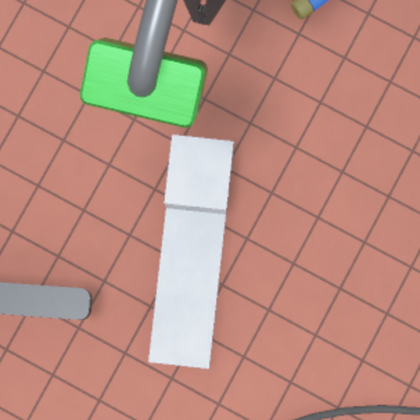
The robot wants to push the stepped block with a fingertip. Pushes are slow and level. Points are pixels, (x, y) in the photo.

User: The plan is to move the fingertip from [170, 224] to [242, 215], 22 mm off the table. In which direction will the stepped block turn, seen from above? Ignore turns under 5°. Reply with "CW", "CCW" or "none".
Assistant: none
